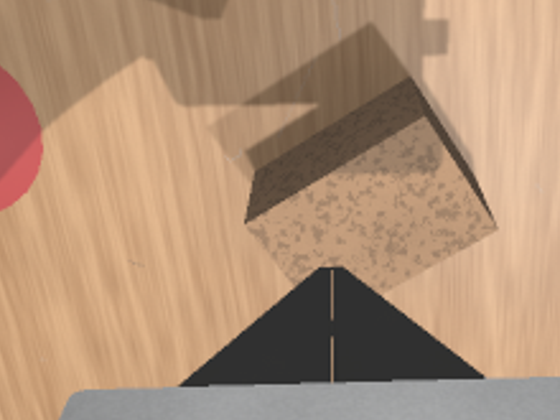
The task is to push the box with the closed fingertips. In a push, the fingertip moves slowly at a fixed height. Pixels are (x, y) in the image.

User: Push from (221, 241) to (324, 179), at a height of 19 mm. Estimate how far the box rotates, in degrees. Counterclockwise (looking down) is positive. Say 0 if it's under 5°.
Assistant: -27
